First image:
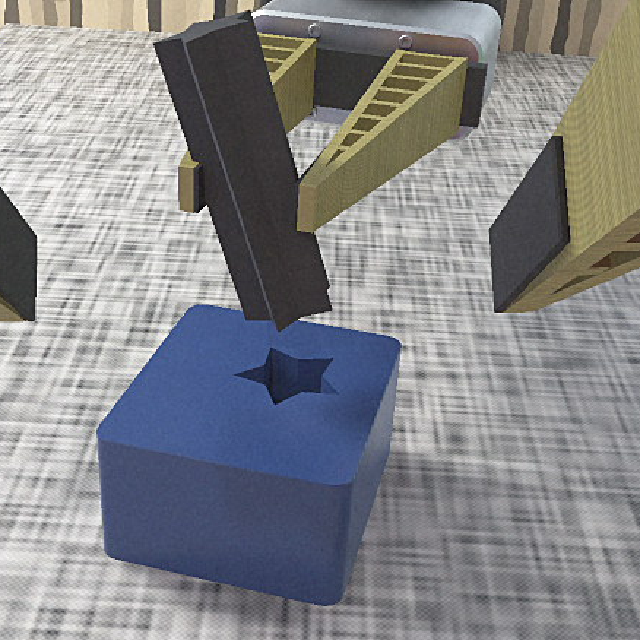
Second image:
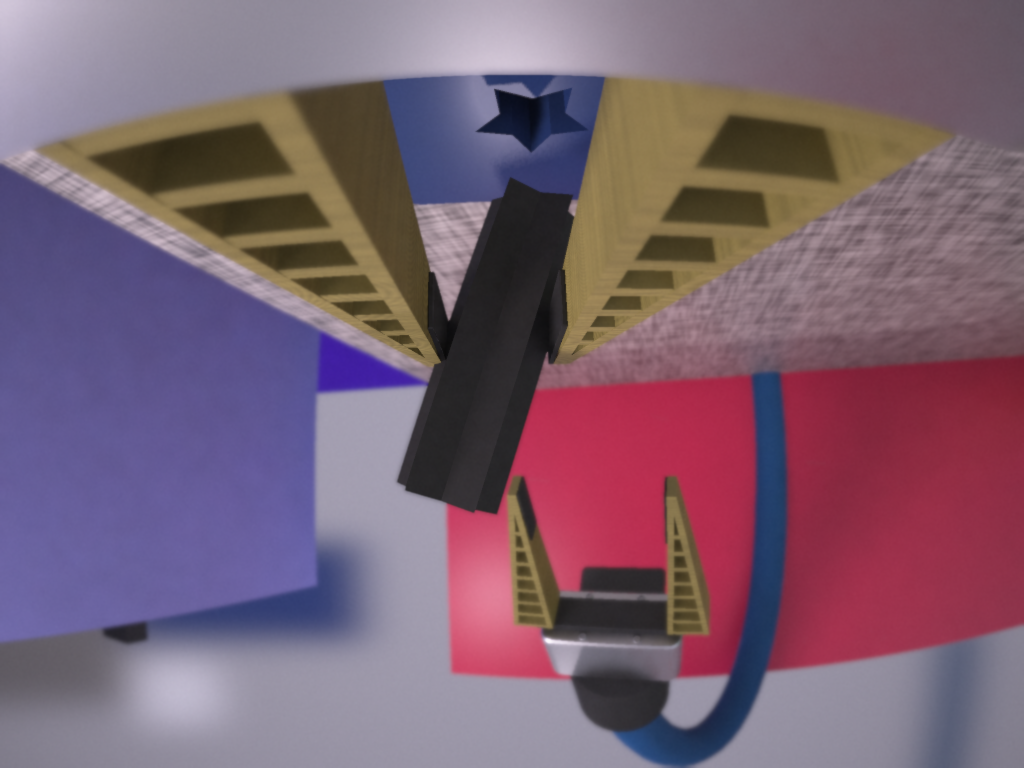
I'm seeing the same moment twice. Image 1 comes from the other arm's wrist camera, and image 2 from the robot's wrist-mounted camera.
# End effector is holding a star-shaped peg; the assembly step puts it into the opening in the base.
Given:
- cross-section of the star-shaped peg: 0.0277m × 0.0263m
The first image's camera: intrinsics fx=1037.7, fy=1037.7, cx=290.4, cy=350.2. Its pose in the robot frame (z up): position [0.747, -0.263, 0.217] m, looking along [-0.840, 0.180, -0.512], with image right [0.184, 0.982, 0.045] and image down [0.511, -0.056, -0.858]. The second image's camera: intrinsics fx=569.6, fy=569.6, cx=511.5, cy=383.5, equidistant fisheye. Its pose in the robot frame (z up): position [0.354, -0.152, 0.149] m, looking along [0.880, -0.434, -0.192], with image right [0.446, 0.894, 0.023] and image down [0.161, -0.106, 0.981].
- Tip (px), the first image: (292, 308)
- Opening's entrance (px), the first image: (290, 375)
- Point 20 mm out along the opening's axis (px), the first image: (293, 319)
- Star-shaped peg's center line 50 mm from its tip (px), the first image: (243, 148)
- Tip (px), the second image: (539, 205)
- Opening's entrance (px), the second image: (532, 119)
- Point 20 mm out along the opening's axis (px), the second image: (535, 175)
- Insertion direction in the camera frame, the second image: [-0.02, -0.98, 0.19]
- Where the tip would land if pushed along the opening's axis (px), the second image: (535, 129)
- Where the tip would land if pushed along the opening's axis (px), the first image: (288, 384)
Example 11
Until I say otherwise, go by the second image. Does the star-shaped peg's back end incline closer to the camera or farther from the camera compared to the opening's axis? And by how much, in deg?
Farther, 0.8°
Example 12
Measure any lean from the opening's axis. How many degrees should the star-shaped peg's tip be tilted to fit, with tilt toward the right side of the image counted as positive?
-18.5°
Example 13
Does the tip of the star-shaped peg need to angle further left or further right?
Further left
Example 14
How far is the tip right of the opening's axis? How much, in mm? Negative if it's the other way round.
+0.7
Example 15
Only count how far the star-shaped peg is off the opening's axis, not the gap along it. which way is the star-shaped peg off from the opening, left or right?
right
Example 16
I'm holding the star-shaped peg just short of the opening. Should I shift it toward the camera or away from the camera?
I should shift it toward the camera.
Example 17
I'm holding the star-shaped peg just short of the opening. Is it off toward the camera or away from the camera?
It's off away from the camera.
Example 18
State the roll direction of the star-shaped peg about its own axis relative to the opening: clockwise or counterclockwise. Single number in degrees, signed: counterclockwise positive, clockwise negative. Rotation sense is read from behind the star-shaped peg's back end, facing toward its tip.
-1.9
